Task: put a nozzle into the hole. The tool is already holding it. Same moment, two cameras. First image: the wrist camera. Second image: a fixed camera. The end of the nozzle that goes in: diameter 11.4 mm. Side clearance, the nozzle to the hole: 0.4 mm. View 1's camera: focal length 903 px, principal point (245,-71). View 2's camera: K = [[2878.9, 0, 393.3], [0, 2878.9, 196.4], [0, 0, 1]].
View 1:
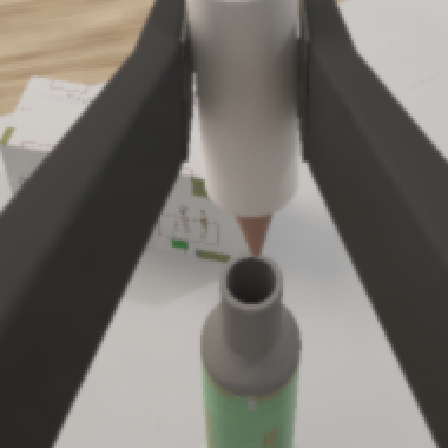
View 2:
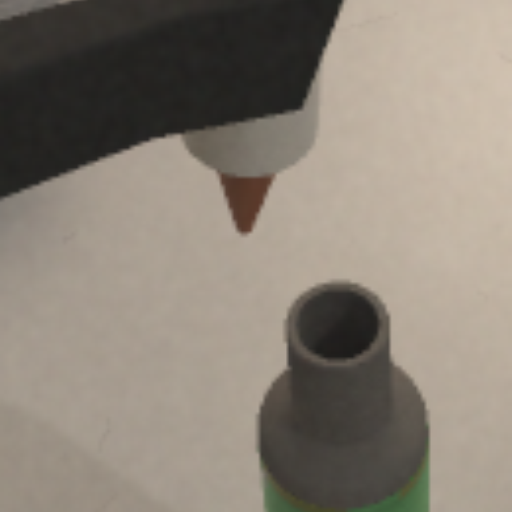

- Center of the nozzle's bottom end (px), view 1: (256,251)
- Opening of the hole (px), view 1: (251,280)
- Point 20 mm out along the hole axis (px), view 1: (251,233)
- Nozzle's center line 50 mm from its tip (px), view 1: (246,70)
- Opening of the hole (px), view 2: (337,324)
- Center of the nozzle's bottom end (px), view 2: (244,227)
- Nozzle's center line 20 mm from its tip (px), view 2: (247,132)
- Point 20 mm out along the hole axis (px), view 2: (333,249)
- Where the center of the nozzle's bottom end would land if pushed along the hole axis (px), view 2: (256,356)
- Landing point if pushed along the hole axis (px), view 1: (255,332)
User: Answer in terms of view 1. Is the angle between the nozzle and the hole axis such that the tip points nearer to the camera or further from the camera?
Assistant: Nearer
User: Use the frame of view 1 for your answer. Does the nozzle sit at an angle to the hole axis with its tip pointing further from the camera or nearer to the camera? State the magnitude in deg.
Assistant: Nearer, 5 deg
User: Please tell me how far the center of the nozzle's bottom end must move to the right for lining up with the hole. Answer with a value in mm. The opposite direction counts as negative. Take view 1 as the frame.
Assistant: -1.0
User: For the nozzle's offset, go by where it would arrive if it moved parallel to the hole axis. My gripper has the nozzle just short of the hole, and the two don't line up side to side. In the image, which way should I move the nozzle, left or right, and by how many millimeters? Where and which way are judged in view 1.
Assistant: Left, 1.0 mm
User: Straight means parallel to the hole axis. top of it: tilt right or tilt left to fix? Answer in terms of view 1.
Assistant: right
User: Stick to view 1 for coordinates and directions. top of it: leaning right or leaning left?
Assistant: left
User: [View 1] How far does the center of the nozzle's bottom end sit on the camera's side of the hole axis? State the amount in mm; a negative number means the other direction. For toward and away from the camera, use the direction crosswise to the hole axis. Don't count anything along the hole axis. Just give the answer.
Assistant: +12.7
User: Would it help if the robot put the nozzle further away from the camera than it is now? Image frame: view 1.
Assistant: Yes
